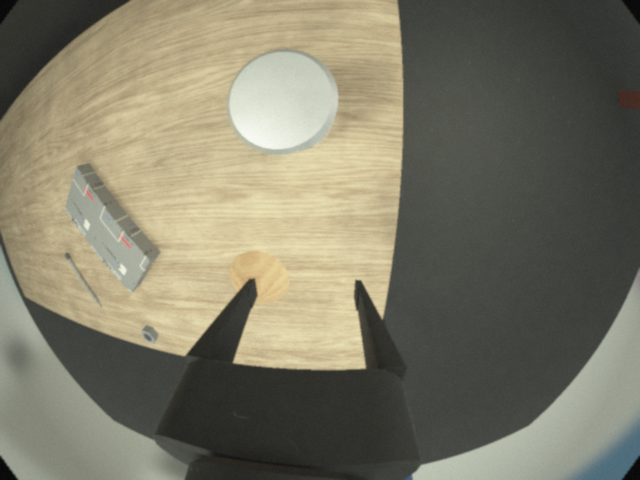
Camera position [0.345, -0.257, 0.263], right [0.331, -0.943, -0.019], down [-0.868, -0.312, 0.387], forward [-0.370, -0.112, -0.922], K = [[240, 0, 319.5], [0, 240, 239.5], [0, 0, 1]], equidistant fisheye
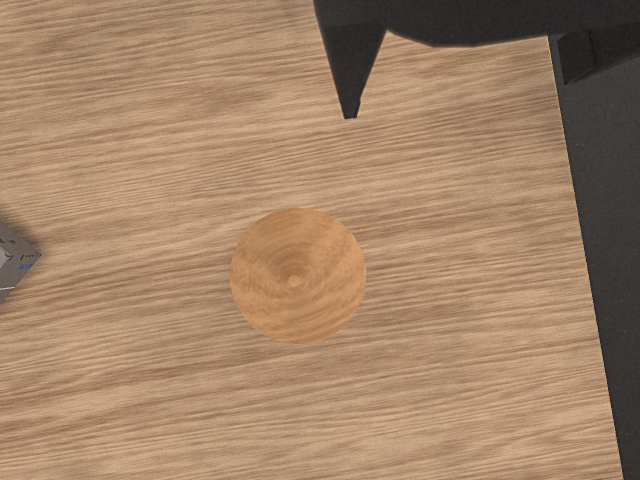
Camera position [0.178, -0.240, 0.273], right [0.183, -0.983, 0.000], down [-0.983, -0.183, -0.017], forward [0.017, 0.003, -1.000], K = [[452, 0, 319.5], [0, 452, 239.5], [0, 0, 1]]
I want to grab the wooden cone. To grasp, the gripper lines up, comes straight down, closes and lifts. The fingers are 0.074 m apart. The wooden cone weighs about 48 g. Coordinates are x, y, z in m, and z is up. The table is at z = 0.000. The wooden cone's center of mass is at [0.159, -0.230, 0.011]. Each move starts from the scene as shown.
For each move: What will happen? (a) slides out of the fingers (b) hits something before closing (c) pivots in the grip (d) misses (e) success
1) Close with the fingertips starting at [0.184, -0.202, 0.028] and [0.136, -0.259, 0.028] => a
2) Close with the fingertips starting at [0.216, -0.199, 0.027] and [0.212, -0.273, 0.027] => d
